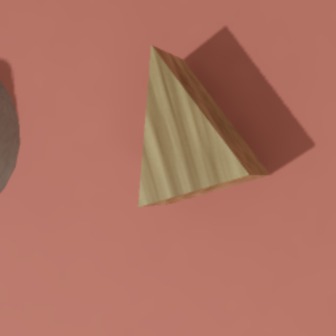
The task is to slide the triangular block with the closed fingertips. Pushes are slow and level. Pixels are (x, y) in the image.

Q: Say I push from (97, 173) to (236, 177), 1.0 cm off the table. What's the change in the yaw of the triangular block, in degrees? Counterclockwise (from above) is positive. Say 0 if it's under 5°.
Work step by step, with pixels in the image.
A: In the image, it goes mostly right.
The center of mass is at (194, 144).
The push's line passes below the center of mass.
Pushing right, below the center of mass, turns it counterclockwise.
Answer: 68
